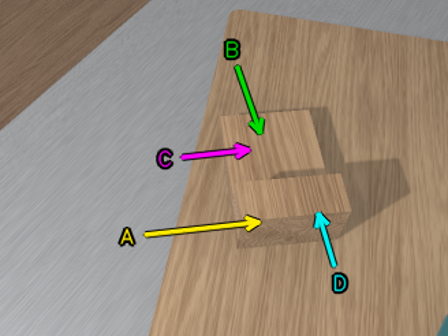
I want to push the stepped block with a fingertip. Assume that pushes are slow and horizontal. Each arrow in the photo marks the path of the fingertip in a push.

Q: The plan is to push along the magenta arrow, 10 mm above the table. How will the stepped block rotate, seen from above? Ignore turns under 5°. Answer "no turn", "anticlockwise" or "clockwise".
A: clockwise

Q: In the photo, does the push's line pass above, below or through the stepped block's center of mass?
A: Above it

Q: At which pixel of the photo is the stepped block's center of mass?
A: (279, 184)

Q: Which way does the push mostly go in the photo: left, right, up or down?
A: right

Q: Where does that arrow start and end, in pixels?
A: From (183, 157) to (247, 150)
